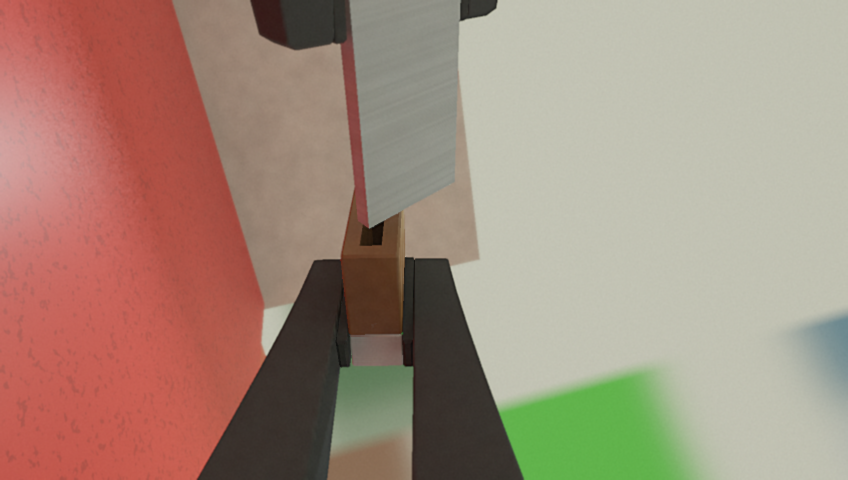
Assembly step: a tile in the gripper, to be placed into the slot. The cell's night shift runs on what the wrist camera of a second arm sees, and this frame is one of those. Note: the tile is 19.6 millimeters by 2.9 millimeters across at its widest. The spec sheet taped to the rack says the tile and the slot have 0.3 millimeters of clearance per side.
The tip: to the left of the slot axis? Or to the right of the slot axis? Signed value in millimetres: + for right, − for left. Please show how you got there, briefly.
Tip at (408, 201), slot at (374, 213)
Gap along the axis ≈ 2.2 mm
Pushed straight in, it lands at (408, 212)
Its miss has a component of 34.0 px right
Scale that way ≈ 5.83 px/mm
Offset = 34.0 / 5.83 = 5.8 mm
So: 5.8
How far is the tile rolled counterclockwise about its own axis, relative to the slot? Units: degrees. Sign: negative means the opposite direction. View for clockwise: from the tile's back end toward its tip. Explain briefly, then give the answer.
Across its tip, its midline runs from (363, 225) to (448, 179)
Matched to the slot, that would run from (407, 236) to (409, 171)
So it's rolled about 47° clockwise
So: -47
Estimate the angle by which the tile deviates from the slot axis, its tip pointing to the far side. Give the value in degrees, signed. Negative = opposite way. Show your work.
Tip at (408, 201)
30 mm back along its center line: (403, 19)
If it were straight, that would be at (403, 14)
The difference has a component of 4.2 px to the near side
At about 1.59 px/mm, that's 4.2 / 1.59 = 2.6 mm
Its back end leans asin(2.6 / 30) = 5° that way, so its tip points to the far side
So: 5
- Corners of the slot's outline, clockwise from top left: (369, 185), (387, 185), (381, 245), (359, 245)
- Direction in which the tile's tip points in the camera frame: [0.01, 0.78, 0.62]
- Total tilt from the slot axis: 5 degrees
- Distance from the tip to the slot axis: 5.8 mm
